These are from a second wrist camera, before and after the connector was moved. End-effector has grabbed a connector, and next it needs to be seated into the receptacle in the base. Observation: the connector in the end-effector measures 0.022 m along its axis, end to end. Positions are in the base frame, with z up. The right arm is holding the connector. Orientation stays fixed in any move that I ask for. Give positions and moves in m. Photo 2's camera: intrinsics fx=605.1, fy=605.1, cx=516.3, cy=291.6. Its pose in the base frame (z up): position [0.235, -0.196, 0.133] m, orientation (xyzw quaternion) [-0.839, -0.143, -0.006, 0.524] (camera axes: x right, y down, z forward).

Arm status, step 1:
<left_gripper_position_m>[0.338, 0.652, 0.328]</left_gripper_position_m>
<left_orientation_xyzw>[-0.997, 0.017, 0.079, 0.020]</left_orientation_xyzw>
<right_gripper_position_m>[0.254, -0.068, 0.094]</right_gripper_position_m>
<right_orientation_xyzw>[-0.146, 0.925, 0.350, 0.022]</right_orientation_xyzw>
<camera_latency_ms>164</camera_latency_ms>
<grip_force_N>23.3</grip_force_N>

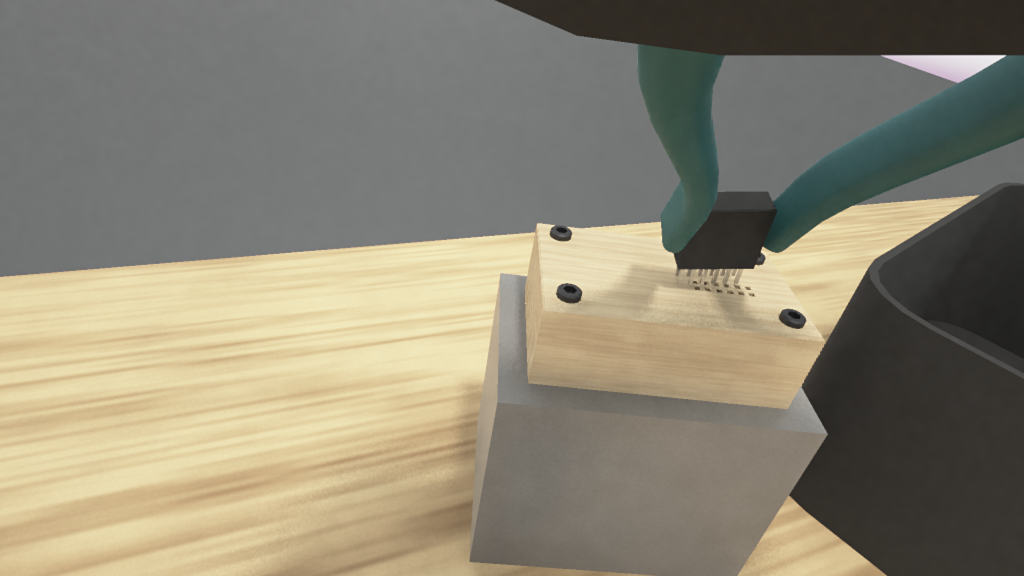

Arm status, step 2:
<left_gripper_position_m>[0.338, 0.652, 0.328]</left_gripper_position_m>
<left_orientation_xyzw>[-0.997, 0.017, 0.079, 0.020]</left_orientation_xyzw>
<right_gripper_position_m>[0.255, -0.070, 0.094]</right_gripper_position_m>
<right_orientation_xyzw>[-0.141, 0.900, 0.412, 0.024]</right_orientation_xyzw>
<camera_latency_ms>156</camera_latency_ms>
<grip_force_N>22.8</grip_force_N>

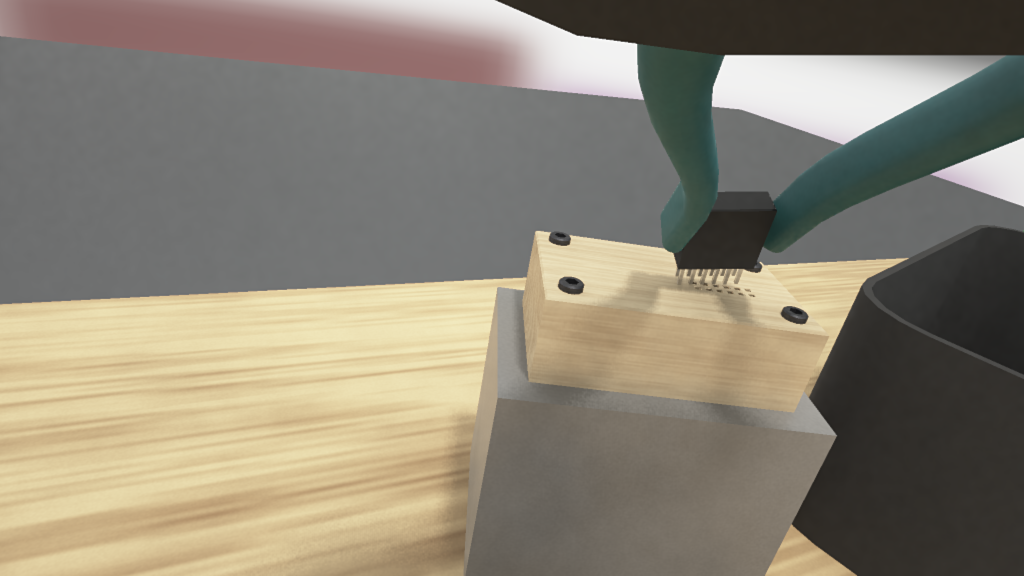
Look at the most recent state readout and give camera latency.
156 ms
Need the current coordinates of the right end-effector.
[0.255, -0.070, 0.094]
